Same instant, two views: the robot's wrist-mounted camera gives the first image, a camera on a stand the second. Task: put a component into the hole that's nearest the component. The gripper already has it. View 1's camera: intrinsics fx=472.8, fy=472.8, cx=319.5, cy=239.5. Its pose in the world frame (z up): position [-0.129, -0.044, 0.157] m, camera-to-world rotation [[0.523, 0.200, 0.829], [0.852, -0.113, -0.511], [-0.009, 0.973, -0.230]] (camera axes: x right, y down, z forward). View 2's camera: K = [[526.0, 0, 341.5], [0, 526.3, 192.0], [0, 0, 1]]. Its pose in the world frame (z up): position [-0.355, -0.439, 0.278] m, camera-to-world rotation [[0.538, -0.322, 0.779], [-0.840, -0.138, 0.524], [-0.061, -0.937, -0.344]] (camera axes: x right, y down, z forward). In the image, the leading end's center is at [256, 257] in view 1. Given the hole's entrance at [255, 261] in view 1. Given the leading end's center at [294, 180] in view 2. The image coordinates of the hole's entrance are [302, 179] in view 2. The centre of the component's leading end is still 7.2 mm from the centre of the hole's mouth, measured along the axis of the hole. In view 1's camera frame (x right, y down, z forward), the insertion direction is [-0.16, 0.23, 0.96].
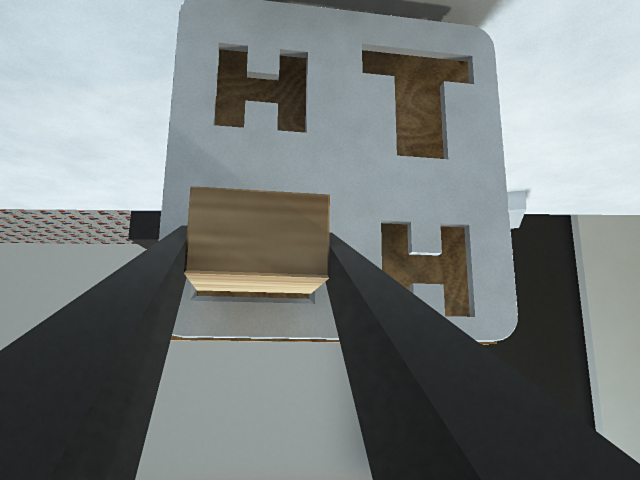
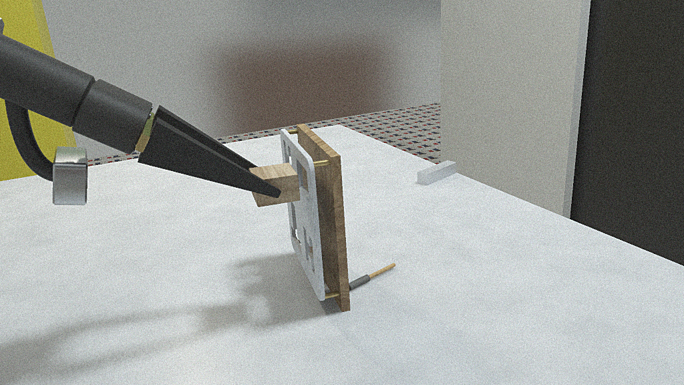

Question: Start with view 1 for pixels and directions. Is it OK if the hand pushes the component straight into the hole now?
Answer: Yes. It's lined up and straight, so guide it straight in.
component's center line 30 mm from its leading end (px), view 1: [259, 238]
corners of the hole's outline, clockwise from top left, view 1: [201, 225], [310, 230], [309, 298], [196, 295]
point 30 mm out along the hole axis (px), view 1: [257, 243]
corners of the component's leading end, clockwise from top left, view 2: [289, 163], [298, 174], [300, 199], [291, 186]
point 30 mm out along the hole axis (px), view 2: [270, 184]
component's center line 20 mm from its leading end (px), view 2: [273, 184]
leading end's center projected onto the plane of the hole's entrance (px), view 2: [302, 179]
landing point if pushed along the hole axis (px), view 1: [255, 261]
